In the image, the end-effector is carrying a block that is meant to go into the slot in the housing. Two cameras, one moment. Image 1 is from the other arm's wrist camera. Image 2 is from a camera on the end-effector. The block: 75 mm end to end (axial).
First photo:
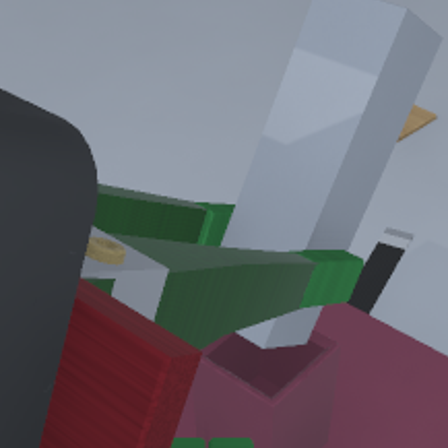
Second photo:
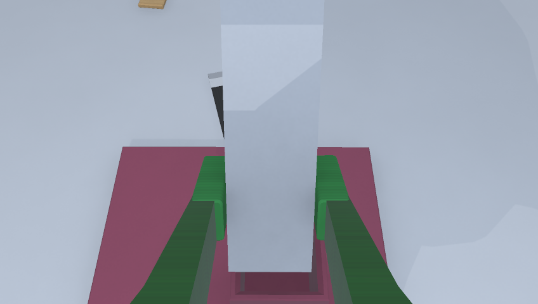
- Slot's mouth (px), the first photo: [265, 348]
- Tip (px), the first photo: [252, 327]
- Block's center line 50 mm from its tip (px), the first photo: [334, 126]
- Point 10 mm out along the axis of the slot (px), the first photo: [266, 320]
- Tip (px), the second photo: [269, 249]
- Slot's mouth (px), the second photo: [278, 252]
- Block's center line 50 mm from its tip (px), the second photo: [271, 70]
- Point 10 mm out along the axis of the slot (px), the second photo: [279, 238]
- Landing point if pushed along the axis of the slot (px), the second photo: [269, 259]
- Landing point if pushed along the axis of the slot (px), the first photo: [252, 348]

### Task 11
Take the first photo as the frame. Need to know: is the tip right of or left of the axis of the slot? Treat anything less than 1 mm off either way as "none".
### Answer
Left

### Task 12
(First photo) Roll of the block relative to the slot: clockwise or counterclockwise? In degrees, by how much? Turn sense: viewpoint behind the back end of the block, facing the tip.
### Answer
0°

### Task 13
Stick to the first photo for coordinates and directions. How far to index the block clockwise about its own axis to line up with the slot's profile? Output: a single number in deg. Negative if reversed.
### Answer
0

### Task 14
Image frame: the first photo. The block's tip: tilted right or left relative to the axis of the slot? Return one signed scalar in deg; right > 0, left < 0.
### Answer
-21

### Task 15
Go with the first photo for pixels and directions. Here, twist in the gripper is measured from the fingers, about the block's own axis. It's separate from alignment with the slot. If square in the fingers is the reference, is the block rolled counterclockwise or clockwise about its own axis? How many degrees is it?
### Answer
0°

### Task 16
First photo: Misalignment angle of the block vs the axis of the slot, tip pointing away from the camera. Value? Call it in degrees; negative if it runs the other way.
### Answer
-28

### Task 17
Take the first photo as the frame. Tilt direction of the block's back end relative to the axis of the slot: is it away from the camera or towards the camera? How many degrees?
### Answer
Away, 28°

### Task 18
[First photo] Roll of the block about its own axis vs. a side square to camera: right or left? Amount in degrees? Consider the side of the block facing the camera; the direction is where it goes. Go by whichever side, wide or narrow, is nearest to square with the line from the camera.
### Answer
Left, 28°
